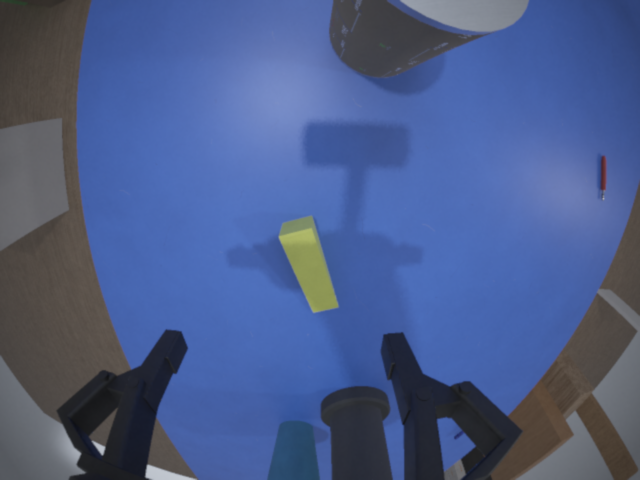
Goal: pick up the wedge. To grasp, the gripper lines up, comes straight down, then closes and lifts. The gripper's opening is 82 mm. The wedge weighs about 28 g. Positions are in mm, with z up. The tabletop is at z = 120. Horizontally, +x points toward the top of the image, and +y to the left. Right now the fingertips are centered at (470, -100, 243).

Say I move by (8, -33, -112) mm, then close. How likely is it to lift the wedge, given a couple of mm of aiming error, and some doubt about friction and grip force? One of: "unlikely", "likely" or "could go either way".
unlikely

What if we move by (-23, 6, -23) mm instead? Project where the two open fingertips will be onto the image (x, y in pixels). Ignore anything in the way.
(201, 340) and (356, 343)

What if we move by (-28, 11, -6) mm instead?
(186, 367) and (348, 374)

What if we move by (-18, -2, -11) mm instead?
(206, 350) and (376, 352)

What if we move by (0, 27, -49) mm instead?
(175, 277) and (314, 279)

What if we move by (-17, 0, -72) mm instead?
(231, 282) and (356, 282)

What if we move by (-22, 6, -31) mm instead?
(205, 329) and (354, 331)
